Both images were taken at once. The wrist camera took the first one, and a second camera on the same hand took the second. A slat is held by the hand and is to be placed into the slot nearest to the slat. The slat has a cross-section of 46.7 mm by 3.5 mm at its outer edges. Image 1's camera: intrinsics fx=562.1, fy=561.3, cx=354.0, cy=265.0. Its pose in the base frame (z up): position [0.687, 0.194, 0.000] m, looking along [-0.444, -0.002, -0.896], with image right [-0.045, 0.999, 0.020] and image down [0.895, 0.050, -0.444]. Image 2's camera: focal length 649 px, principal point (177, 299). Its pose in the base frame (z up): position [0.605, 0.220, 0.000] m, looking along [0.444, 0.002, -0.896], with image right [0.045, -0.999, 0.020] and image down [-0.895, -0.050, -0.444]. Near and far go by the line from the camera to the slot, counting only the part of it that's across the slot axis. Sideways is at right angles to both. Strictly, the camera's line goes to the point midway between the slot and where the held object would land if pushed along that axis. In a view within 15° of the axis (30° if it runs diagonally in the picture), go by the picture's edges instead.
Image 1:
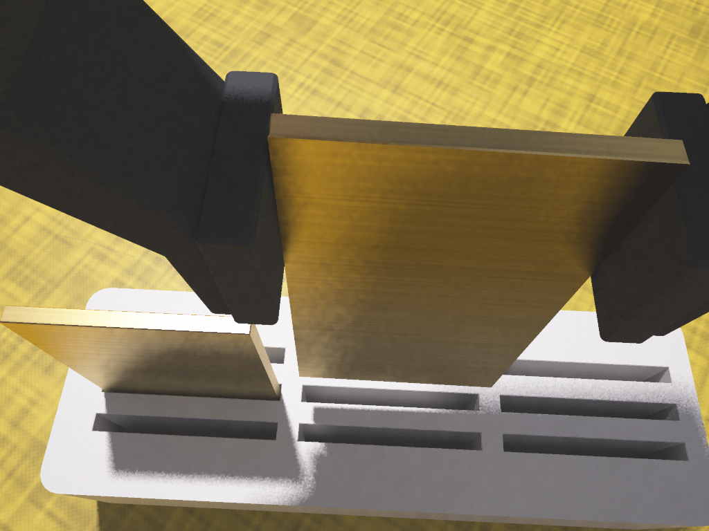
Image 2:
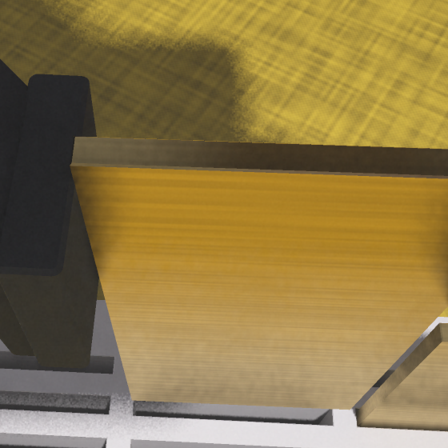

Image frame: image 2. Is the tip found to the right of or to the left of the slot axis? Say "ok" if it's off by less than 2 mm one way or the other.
ok
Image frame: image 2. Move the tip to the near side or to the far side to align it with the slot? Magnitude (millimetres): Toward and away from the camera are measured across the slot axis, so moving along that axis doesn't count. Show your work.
Image 2: tip at (240, 397), slot at (233, 411)
Image 1: tip at (395, 375), slot at (390, 397)
Let g be the gap along the axis, d the offset away from image 2's camera, and s the offset to the right in image 2
s ≈ 0.6 mm
In image 2 it looks 3.3 mm out along the axis: 0.3 g + 0.95 d - 0.01 s = 3.3
In image 1 it looks 5.4 mm out along the axis: 0.24 g - 0.97 d + 0.01 s = 5.4
Solving: g = 16.1 mm, d = -1.6 mm
Answer: Far side, 1.6 mm
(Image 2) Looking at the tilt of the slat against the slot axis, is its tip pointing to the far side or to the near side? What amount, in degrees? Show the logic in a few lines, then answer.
Tip at (240, 397)
50 mm back along its center line: (269, 305)
If it were straight, that would be at (276, 292)
The difference has a component of 14.7 px to the near side
At about 6.05 px/mm, that's 14.7 / 6.05 = 2.4 mm
Its upper end leans asin(2.4 / 50) = 3° that way, so its tip points to the far side
Answer: Far side, 3°
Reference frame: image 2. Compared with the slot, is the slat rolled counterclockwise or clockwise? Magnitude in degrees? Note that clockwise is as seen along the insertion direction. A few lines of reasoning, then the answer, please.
Across its tip, its midline runs from (132, 392) to (349, 402)
Matched to the slot, that would run from (132, 392) to (349, 402)
So it's rolled about 0°
Answer: 0°
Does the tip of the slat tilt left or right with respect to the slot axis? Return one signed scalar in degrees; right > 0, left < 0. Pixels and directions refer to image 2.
1
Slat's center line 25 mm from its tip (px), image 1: (408, 337)
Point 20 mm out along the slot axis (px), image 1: (397, 378)
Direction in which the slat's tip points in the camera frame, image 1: [-0.05, 0.48, 0.88]
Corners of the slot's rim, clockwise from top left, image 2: (134, 397), (332, 407), (333, 425), (132, 415)
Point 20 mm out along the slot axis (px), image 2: (242, 383)
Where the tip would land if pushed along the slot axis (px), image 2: (233, 418)
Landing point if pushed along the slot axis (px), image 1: (390, 391)
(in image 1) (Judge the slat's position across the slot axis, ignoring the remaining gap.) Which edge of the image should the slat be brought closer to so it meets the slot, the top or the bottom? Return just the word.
bottom
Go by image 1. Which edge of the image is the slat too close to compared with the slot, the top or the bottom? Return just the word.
top
